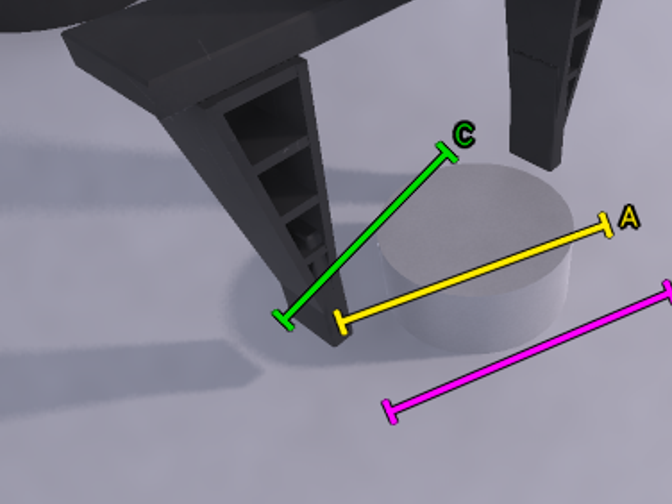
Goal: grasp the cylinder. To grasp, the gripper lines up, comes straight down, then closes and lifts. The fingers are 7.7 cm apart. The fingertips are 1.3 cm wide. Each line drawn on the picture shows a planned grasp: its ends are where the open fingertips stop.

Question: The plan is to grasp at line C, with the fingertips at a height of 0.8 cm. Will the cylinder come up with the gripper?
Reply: No.
